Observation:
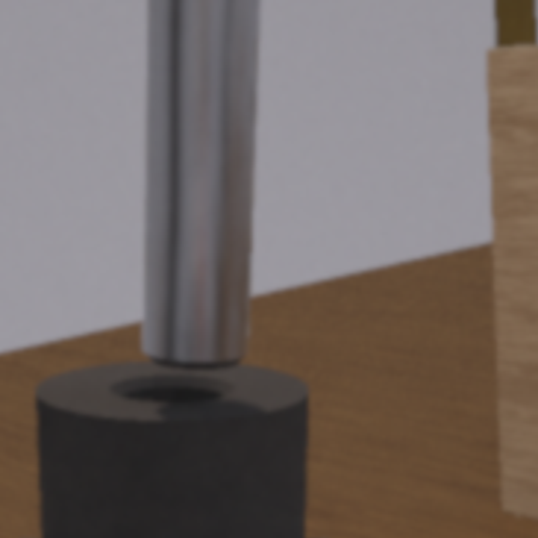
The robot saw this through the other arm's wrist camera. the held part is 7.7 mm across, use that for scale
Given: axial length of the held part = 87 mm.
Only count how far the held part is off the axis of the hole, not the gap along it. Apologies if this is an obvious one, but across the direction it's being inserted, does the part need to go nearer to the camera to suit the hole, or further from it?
further
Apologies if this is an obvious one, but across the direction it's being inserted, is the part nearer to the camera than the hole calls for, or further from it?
nearer
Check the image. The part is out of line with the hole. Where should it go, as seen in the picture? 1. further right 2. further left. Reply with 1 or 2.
2
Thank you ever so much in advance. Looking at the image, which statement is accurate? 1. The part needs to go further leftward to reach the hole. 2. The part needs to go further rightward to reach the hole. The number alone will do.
1
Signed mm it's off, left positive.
-2 mm
